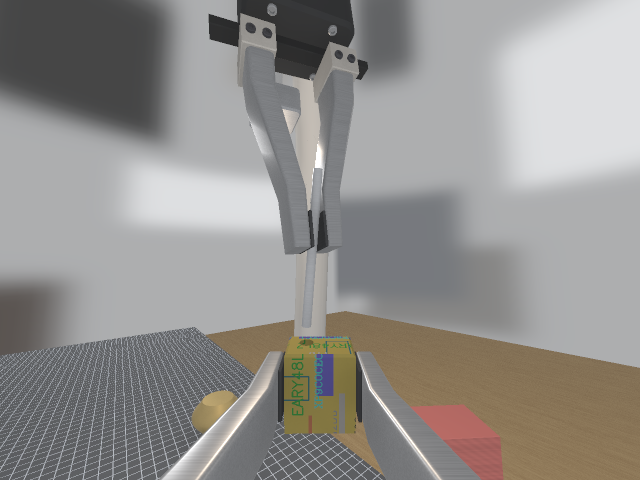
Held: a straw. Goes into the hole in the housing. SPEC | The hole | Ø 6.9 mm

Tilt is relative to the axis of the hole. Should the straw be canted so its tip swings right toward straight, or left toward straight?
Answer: Right

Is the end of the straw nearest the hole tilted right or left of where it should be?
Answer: left

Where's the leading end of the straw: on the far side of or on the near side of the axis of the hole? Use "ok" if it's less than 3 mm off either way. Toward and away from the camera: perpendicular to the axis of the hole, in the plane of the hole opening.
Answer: Far side

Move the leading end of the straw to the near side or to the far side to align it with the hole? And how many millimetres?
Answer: Near side, 4.0 mm

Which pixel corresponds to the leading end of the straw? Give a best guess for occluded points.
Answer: (306, 326)

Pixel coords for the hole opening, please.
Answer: (306, 342)

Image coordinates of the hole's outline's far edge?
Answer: (306, 339)

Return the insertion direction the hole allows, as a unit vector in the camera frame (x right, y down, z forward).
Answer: [0.00, 1.00, 0.03]

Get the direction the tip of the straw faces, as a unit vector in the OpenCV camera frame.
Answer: [-0.07, 1.00, 0.02]

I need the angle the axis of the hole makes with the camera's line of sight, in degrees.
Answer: 66 degrees

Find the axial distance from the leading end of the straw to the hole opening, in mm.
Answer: 6.5 mm

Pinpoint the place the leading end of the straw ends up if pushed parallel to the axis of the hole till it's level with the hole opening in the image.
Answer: (306, 338)

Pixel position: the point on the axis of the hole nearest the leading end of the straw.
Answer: (306, 329)

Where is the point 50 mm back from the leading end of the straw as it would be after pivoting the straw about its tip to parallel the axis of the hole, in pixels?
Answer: (306, 225)
